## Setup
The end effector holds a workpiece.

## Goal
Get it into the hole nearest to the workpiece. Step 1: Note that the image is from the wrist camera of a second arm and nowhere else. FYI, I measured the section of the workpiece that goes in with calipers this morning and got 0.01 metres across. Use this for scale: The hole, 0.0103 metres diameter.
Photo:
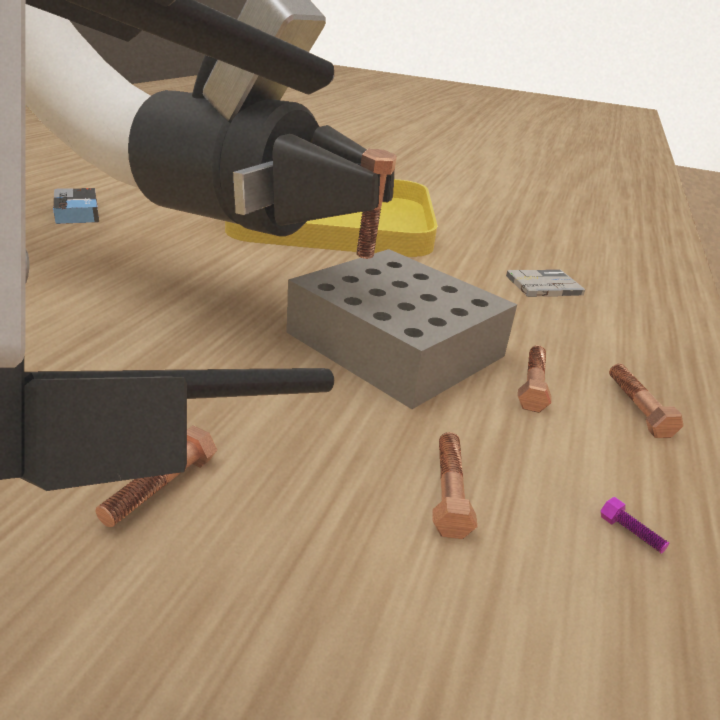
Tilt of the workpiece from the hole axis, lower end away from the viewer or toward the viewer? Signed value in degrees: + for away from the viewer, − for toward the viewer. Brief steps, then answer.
Lower end at (364, 254)
50 mm back along its center line: (378, 162)
If it were straight, that would be at (374, 160)
The difference has a component of 1.5 px toward the viewer
At about 0.48 px/mm, that's 1.5 / 0.48 = 3.1 mm
Its tail end leans asin(3.1 / 50) = 4° that way, so its lower end points away from the viewer
So: 4

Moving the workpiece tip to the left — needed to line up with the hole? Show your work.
Lower end at (364, 254), hole at (353, 301)
Gap along the axis ≈ 27.7 mm
Pushed straight in, it lands at (360, 301)
Its miss has a component of 7.3 px to the right
Scale that way ≈ 1.77 px/mm
Offset = 7.3 / 1.77 = 4.1 mm
So: Yes
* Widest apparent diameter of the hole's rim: 18 px
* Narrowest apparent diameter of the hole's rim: 8 px
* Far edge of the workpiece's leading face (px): (365, 251)
